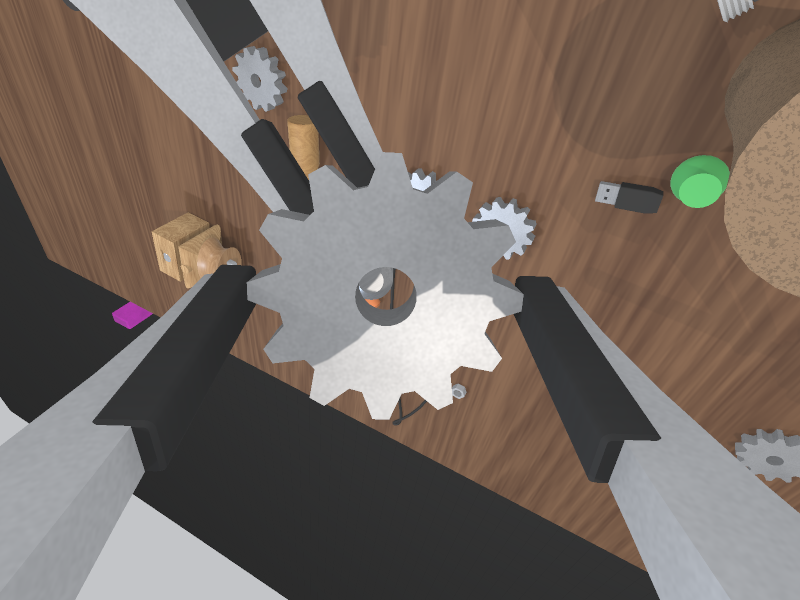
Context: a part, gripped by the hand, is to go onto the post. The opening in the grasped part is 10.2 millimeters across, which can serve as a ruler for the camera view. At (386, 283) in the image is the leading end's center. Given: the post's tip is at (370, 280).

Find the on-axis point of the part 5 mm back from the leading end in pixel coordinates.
(386, 290)
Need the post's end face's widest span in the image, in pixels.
26 px
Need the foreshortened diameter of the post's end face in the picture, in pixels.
25 px
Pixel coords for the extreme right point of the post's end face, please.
(383, 280)
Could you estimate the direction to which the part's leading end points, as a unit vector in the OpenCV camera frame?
[-0.01, -0.28, 0.96]
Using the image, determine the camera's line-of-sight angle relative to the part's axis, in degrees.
14.1 degrees
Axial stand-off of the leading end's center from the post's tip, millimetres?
Hard to tell when looking along the axis: about 0 to 4 mm. A look from the side would help.
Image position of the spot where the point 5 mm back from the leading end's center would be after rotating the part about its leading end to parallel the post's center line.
(386, 290)
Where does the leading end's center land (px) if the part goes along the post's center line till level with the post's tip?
(386, 283)
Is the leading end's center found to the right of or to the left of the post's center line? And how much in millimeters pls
right, 3 mm
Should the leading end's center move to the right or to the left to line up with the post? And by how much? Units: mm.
left, 3 mm
